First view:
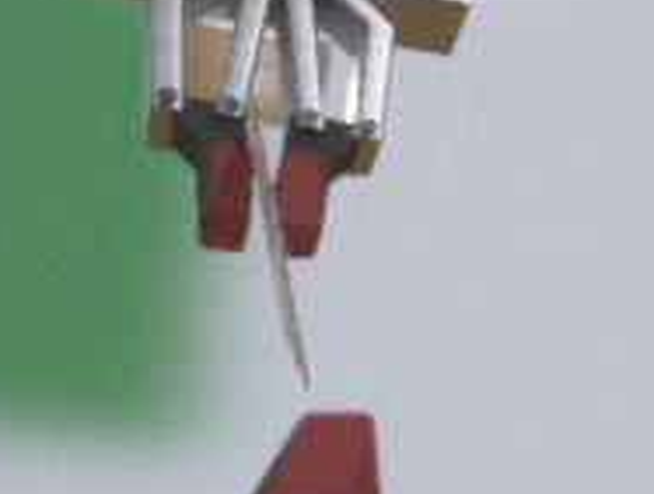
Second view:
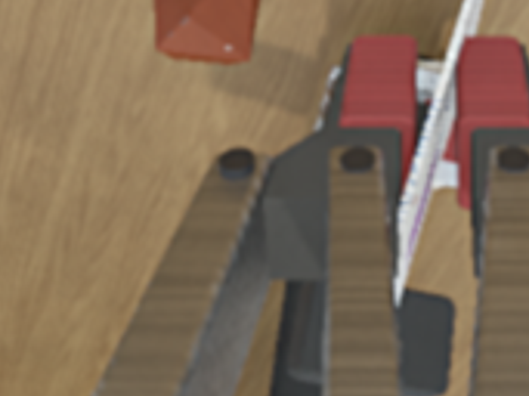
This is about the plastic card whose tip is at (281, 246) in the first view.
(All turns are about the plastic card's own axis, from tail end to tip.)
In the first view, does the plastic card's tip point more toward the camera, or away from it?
Toward

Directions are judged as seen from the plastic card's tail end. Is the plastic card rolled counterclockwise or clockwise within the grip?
Clockwise
